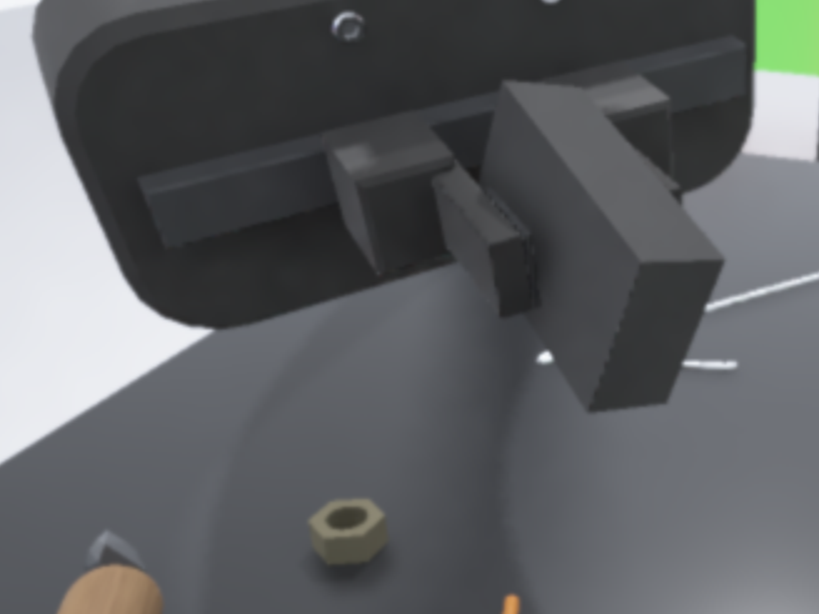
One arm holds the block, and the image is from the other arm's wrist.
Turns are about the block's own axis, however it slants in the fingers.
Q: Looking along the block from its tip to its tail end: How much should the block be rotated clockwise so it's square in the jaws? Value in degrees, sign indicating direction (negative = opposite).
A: -18
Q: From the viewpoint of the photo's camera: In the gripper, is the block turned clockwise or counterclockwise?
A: clockwise
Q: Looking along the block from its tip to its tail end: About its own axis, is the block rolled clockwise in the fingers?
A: yes
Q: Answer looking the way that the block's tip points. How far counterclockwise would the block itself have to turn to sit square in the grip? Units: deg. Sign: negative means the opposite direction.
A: -18
